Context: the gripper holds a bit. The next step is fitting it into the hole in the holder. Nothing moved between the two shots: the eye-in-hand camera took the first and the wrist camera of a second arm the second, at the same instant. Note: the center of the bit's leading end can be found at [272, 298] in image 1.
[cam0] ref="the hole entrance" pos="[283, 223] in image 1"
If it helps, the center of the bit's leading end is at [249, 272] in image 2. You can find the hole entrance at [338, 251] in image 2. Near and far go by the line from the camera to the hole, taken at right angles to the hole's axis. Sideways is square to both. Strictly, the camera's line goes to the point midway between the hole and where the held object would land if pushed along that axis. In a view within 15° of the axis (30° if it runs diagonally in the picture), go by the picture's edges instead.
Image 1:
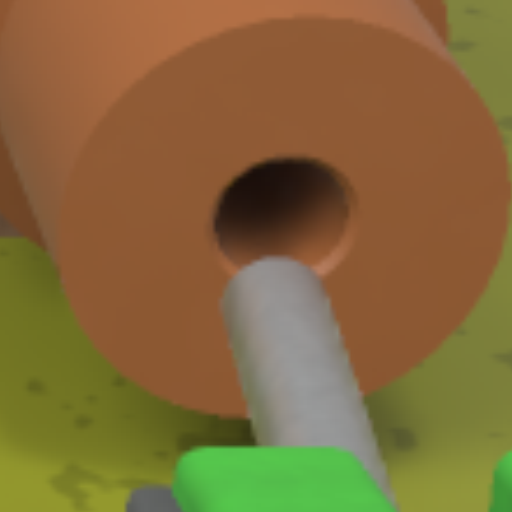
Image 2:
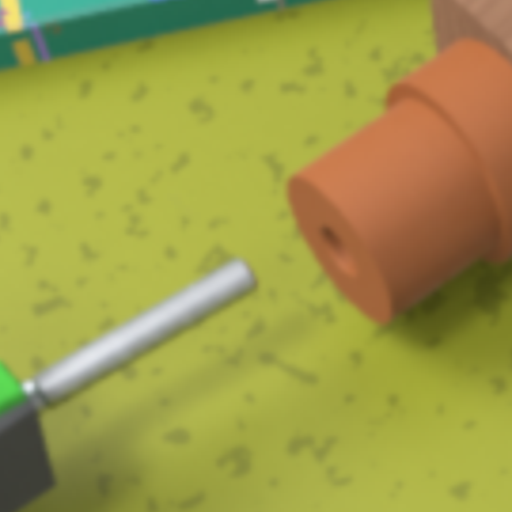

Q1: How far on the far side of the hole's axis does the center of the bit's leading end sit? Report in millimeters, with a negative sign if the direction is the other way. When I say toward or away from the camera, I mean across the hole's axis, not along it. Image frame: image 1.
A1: -3.0
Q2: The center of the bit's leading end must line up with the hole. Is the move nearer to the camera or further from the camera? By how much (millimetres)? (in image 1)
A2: 3.0 mm further
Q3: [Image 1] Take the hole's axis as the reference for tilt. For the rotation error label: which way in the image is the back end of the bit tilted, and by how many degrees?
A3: Left, 5°
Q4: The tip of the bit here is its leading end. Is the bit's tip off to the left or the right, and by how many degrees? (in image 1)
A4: The right, 5°
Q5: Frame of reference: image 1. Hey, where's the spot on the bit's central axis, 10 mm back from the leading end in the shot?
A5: [311, 427]
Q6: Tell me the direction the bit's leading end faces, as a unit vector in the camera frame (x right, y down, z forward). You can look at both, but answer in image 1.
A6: [0.10, -0.44, 0.89]
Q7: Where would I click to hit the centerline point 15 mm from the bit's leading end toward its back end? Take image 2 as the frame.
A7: [135, 339]
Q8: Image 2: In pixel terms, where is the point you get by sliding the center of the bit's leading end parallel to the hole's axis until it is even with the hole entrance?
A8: [319, 224]
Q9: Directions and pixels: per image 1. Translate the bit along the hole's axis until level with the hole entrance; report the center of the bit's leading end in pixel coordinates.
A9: [215, 187]
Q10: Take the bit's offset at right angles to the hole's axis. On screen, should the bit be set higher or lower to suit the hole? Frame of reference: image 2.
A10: lower
